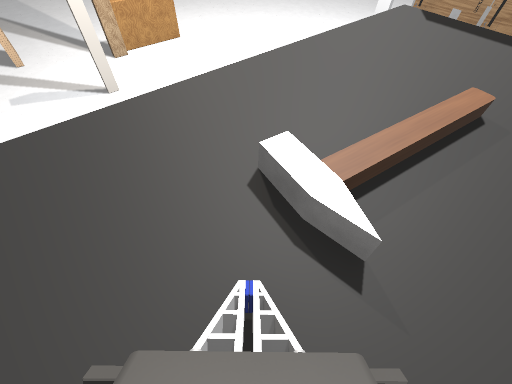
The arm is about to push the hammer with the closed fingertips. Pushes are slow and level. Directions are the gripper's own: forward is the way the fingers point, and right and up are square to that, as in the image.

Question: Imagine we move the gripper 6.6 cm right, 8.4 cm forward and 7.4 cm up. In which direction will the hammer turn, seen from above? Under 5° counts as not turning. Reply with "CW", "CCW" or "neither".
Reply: neither

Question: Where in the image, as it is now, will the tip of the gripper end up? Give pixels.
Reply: [326, 162]

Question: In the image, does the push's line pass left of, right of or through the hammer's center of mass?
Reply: Through it
